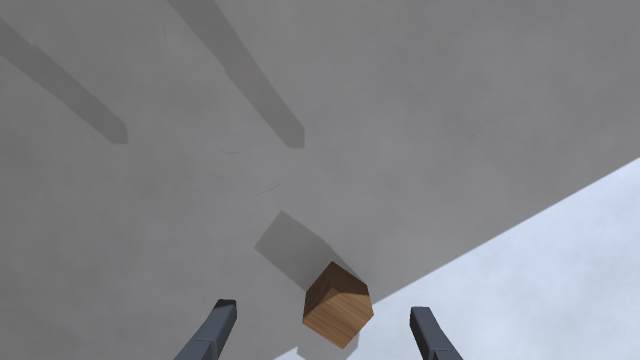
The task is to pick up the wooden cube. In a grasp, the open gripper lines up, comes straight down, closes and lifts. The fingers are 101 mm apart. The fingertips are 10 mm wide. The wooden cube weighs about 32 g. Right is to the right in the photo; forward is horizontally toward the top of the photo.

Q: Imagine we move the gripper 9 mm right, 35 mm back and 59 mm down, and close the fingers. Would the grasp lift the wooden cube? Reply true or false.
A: true

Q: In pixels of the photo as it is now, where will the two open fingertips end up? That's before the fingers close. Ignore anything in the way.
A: (273, 298) and (396, 303)

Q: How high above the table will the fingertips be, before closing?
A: 13 mm
